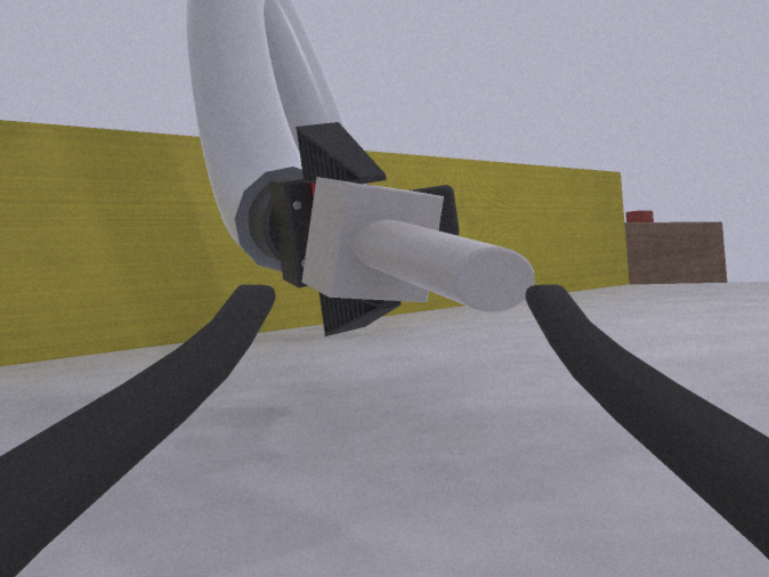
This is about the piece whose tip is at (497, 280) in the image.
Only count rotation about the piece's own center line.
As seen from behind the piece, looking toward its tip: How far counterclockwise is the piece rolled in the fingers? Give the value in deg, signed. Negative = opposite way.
16
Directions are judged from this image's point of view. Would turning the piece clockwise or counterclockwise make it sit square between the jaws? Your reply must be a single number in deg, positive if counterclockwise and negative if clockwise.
16
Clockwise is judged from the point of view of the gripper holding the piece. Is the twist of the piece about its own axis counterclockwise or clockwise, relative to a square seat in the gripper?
Counterclockwise
